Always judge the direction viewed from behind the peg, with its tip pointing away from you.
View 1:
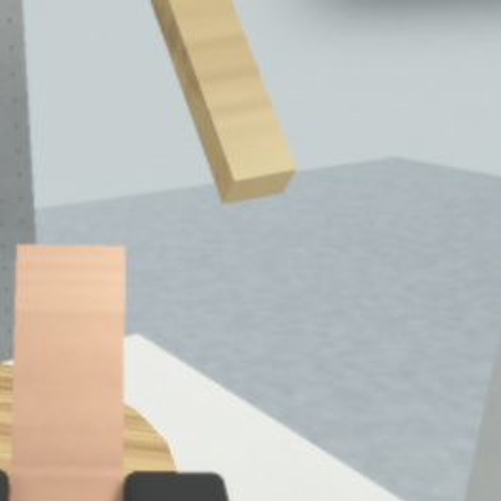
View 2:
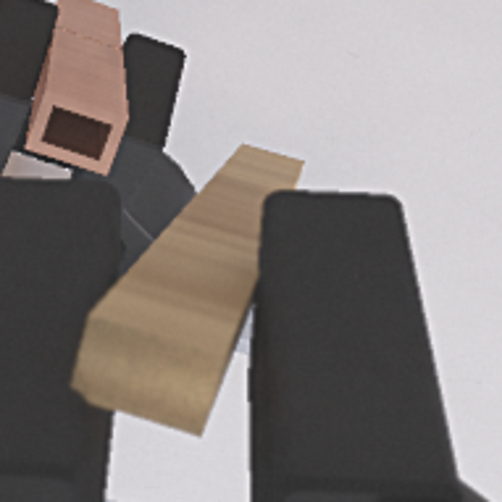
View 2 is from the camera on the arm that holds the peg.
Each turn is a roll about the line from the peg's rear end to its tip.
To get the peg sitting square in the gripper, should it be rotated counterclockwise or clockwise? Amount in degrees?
counterclockwise, 12 degrees

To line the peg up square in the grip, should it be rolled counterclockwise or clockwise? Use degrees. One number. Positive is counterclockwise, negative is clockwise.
12
